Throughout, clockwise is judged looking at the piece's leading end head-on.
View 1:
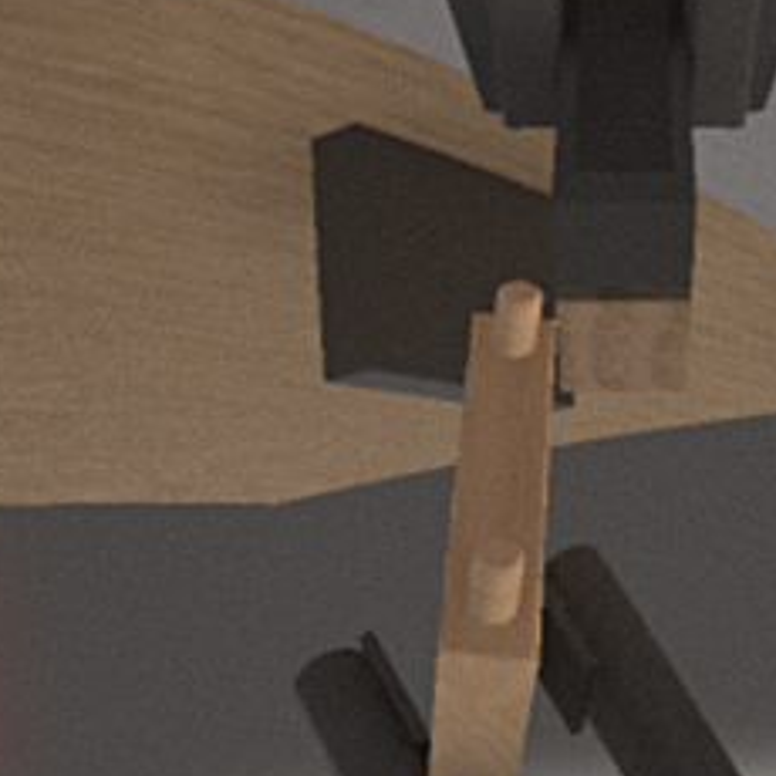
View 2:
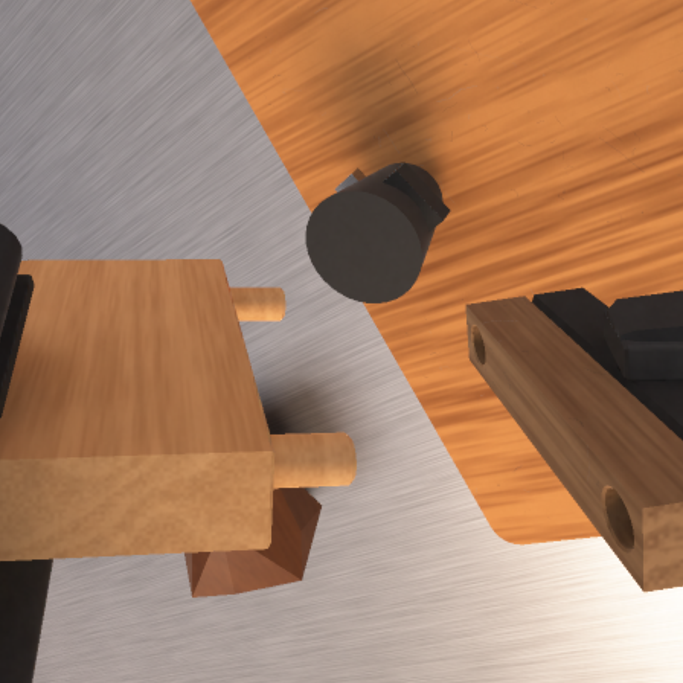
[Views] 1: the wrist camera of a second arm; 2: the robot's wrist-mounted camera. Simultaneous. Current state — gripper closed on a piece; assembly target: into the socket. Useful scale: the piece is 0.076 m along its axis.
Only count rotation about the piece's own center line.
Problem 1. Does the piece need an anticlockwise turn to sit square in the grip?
yes
